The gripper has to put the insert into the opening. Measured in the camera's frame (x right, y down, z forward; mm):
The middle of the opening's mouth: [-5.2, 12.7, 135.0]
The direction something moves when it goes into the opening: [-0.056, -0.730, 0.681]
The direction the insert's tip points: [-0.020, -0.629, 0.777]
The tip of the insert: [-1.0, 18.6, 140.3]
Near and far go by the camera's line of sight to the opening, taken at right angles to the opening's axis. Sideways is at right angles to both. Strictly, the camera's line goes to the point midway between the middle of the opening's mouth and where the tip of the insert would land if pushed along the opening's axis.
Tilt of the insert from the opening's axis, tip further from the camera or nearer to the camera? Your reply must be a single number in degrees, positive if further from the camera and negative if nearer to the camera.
8
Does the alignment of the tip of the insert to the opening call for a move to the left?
Yes
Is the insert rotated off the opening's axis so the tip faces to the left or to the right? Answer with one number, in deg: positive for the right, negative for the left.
2
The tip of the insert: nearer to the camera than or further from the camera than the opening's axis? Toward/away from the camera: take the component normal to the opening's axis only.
Further
